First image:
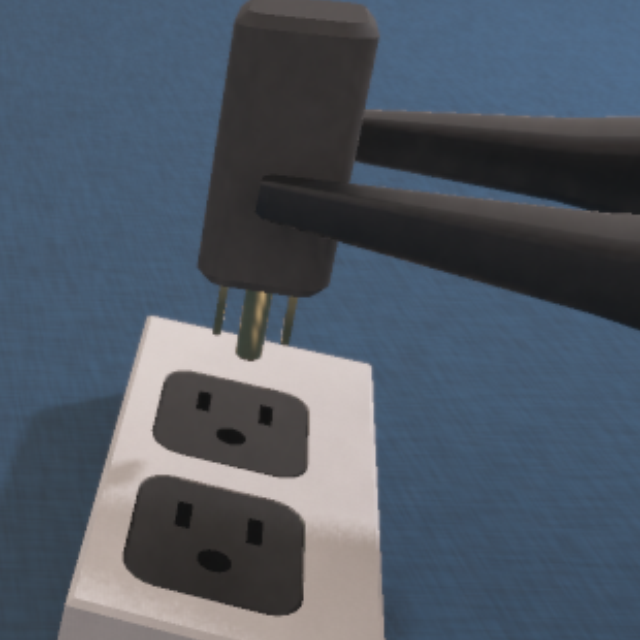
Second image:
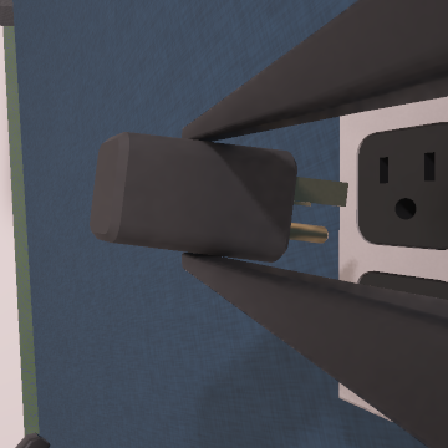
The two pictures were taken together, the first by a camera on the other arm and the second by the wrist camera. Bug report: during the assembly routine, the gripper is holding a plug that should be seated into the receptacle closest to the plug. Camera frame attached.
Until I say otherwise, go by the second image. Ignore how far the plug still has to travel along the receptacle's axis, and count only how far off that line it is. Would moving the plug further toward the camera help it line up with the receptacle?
Yes
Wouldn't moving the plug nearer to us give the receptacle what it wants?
Yes
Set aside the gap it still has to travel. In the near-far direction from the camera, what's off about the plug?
It's too far from the camera.
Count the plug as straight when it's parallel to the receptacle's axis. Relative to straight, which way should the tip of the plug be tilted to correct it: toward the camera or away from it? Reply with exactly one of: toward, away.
away
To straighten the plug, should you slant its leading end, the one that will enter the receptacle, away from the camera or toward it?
away
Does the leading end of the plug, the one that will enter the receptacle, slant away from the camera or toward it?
toward
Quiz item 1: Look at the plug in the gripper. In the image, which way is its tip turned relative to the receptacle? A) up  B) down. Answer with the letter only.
B
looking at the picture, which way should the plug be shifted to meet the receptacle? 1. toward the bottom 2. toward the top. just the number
2
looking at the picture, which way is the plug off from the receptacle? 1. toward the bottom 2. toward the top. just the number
1
